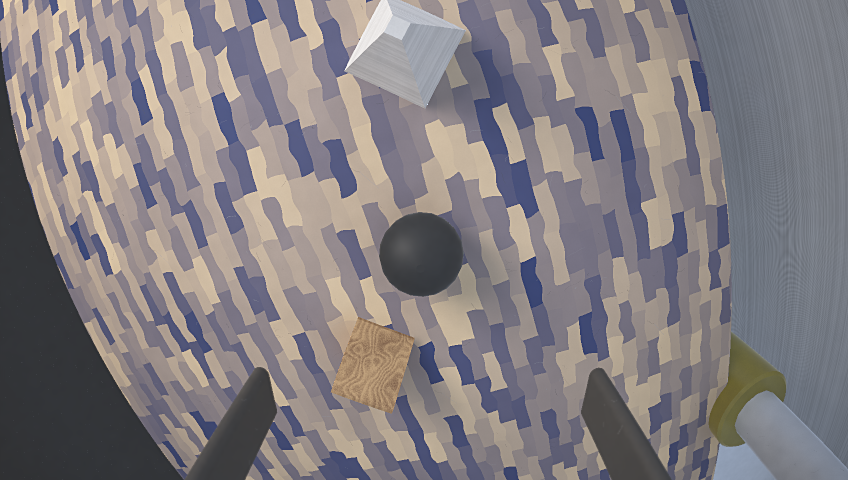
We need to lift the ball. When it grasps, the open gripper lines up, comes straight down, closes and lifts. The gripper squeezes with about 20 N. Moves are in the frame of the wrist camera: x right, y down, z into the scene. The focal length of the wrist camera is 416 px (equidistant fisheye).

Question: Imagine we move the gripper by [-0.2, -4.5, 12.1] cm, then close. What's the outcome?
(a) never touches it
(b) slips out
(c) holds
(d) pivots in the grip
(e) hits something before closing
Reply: c

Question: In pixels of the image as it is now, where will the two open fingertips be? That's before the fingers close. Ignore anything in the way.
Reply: [342, 239] and [503, 239]
